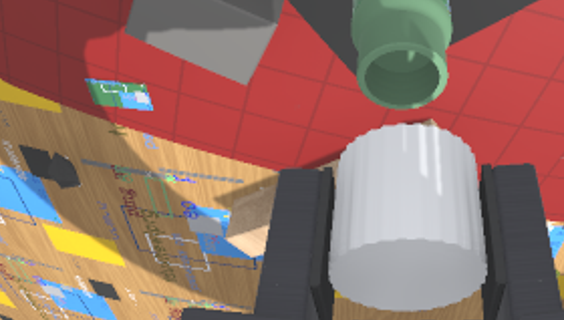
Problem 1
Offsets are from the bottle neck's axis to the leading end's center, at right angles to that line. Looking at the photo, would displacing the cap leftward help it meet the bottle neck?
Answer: Yes

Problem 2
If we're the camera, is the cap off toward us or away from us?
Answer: toward us

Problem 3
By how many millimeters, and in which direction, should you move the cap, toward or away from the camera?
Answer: 2 mm away from the camera
